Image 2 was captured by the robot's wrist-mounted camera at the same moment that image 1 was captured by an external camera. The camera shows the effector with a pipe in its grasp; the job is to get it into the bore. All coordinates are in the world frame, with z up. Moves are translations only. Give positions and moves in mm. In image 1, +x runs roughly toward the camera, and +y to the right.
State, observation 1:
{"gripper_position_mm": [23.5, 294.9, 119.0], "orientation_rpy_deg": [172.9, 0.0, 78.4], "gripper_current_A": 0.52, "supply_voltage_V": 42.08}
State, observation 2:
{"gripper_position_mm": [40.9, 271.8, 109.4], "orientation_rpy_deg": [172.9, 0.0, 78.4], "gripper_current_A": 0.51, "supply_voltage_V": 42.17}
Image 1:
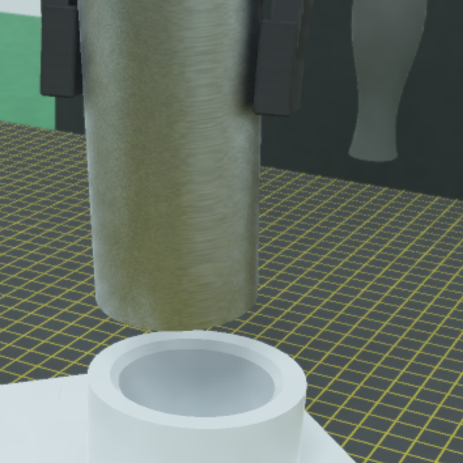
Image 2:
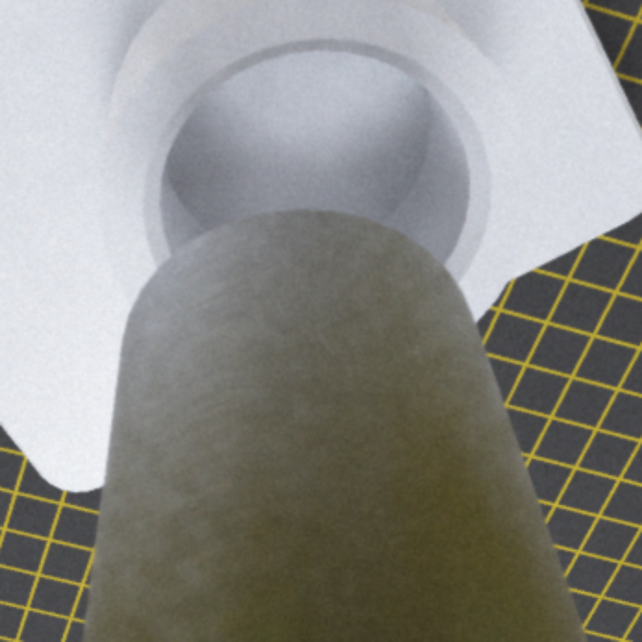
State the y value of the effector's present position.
271.8 mm
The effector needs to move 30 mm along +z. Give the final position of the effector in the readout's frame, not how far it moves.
[40.9, 271.8, 139.4]
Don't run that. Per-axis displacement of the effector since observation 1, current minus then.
[17.4, -23.1, -9.6]
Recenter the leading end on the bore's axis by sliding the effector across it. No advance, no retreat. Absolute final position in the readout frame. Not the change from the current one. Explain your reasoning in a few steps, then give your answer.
Now at [40.9, 271.8, 109.4]
Move by [-6.4, 5.6, 0.0]
x: 40.9 - 6.4 = 34.5
y: 271.8 + 5.6 = 277.4
z: 109.4 + 0.0 = 109.4
So: [34.5, 277.4, 109.4]
